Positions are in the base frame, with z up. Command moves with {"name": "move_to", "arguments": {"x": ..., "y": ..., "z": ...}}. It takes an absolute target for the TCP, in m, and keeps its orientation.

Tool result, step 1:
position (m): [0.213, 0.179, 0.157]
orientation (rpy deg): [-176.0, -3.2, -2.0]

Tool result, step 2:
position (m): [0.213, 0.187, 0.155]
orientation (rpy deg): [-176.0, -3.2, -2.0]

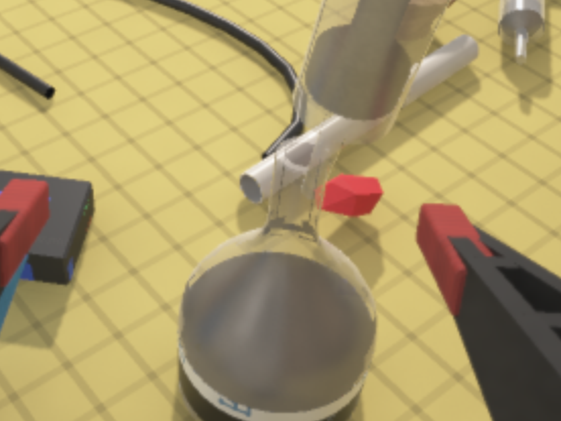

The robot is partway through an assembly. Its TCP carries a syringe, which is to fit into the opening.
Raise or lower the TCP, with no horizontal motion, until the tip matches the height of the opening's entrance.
{"name": "move_to", "arguments": {"x": 0.213, "y": 0.187, "z": 0.154}}
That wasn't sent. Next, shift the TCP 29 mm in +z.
{"name": "move_to", "arguments": {"x": 0.213, "y": 0.187, "z": 0.184}}
